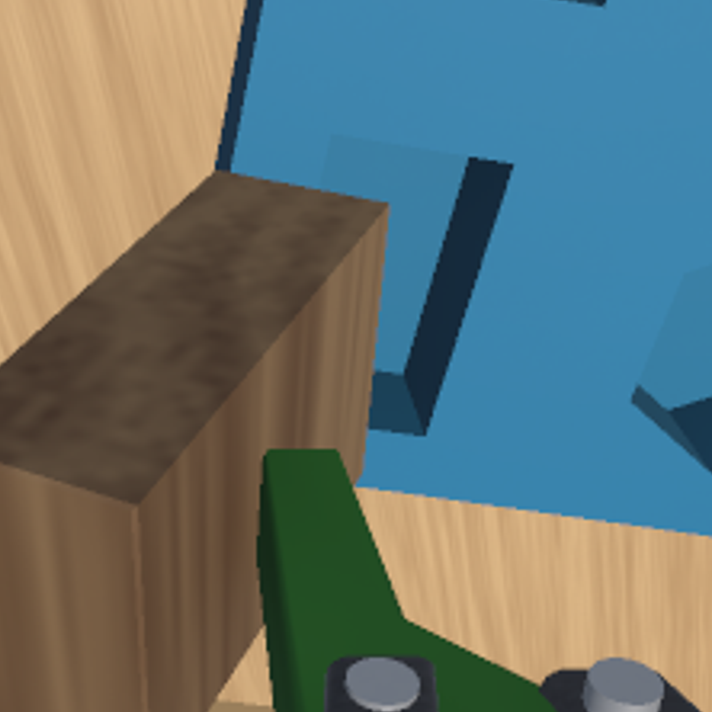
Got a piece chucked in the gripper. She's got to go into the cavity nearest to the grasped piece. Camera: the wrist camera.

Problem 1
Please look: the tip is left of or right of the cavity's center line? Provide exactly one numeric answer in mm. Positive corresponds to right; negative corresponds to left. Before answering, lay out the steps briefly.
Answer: Tip at [294, 328], cavity at [381, 296]
Gap along the axis ≈ 12.5 mm
Pushed straight in, it lands at [285, 282]
Its miss has a component of 89.0 px left
Scale that way ≈ 8.88 px/mm
Offset = 89.0 / 8.88 = 10.0 mm
Answer: -10.0
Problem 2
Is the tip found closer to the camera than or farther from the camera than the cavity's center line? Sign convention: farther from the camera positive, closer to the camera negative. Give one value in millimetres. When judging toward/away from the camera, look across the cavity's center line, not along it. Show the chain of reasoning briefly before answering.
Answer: Tip at [294, 328], cavity at [381, 296]
Gap along the axis ≈ 12.5 mm
Pushed straight in, it lands at [285, 282]
Its miss has a component of 43.9 px closer to the camera
Scale that way ≈ 8.09 px/mm
Offset = 43.9 / 8.09 = 5.4 mm
Answer: -5.4
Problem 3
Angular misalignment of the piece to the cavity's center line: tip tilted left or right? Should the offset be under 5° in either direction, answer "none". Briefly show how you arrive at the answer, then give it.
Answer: Tip at [294, 328]
50 mm back along its center line: [49, 625]
If it were straight, that would be at [356, 613]
The difference has a component of 305.3 px left
At about 12.83 px/mm, that's 305.3 / 12.83 = 23.8 mm
Its tail end leans asin(23.8 / 50) = 28° that way, so its tip points right
Answer: right
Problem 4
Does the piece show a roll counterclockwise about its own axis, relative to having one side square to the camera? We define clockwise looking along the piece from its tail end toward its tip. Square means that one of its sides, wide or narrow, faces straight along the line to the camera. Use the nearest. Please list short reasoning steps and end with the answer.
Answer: Across its tip, its midline runs from [217, 309] to [376, 347]
Square to the camera, that would run from [228, 272] to [360, 383]
So it's rolled about 31° counterclockwise
Answer: yes
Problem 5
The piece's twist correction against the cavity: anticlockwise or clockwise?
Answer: The twist correction is clockwise.
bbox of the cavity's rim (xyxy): [264, 133, 514, 437]
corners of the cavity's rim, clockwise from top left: [331, 133], [514, 164], [425, 437], [264, 413]
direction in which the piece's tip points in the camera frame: [0.46, -0.60, 0.65]
